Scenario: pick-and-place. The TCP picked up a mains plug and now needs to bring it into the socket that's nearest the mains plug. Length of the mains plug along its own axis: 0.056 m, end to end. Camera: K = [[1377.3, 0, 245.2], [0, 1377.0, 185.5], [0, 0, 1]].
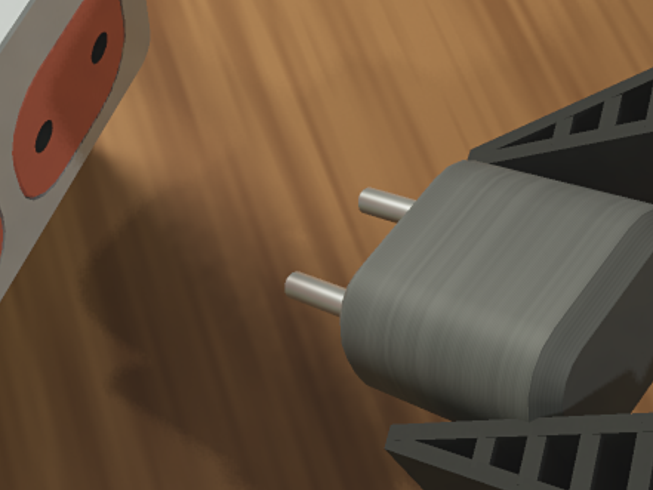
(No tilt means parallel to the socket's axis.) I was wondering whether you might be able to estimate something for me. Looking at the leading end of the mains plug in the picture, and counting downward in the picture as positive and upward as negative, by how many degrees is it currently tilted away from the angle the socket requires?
+2°

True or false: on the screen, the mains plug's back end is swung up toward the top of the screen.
True

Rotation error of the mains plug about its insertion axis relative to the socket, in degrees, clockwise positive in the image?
+3

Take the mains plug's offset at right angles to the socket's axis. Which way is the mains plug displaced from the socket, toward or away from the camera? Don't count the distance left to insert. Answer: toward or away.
away

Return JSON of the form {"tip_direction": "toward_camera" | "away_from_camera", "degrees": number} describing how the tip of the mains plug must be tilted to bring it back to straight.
{"tip_direction": "toward_camera", "degrees": 33}

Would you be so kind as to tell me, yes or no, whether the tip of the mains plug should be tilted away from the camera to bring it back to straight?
No

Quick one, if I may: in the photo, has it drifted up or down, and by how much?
Down, 8.0 mm

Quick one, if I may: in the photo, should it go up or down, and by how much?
Up, 8.0 mm

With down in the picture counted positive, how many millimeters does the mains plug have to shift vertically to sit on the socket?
-8.0 mm
